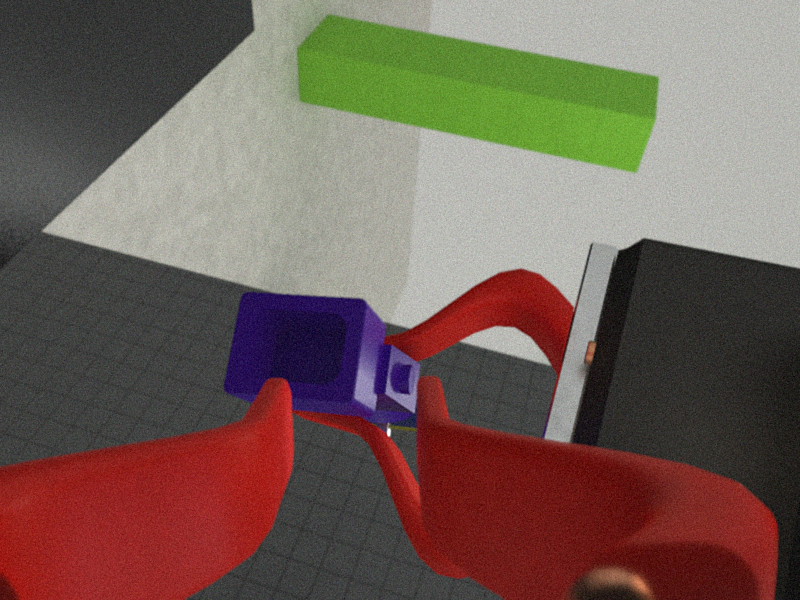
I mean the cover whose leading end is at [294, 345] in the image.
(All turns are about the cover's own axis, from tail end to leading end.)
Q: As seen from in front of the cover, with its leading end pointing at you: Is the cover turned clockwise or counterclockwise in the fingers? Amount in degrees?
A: Counterclockwise, 10°
